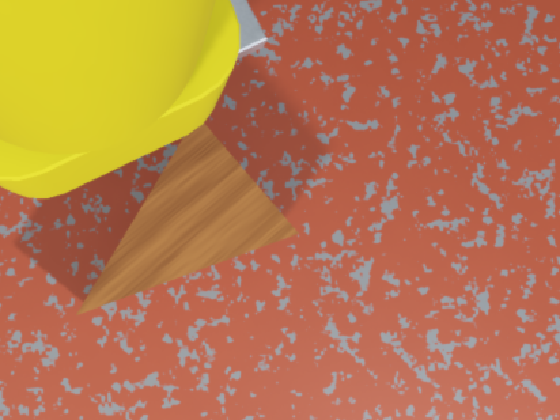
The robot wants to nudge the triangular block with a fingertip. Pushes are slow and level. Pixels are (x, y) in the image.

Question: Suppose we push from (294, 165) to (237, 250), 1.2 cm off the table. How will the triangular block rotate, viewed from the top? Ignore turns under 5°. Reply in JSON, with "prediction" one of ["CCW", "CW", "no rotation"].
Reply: {"prediction": "CW"}
